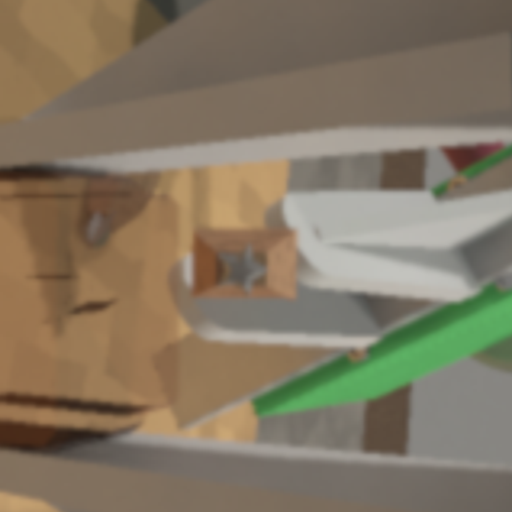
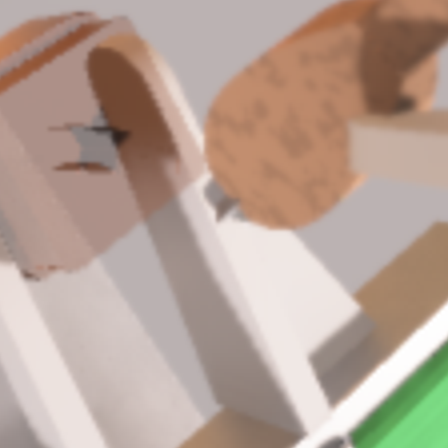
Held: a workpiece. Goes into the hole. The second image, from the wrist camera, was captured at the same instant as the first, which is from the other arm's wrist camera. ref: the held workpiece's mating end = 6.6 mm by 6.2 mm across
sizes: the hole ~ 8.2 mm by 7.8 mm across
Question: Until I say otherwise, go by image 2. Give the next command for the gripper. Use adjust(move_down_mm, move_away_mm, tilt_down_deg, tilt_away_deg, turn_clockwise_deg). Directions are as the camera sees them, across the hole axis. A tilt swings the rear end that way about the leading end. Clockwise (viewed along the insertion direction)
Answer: adjust(-7.1, -1.8, 19, 15, 1)
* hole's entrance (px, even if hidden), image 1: [87, 298]
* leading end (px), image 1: [240, 271]
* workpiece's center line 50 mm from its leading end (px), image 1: [247, 256]
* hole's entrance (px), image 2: [99, 141]
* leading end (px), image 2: [223, 206]
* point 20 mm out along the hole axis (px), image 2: [189, 139]
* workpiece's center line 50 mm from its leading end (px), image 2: [416, 17]
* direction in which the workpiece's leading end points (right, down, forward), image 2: [-0.43, 0.47, 0.78]
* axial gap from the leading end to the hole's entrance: 24.5 mm
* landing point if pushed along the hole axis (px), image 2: [110, 201]
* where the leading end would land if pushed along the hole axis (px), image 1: [141, 277]

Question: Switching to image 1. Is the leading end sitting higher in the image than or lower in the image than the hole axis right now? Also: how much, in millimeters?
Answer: higher, 1.9 mm

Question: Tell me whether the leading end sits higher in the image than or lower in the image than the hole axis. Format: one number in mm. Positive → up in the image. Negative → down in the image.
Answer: 1.9

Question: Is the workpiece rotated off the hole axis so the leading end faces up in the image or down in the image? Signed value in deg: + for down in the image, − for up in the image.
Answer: 3

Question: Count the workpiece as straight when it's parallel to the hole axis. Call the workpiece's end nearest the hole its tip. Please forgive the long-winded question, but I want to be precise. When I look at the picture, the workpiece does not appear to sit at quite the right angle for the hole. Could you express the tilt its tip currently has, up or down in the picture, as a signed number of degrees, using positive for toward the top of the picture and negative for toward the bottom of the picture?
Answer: -3°
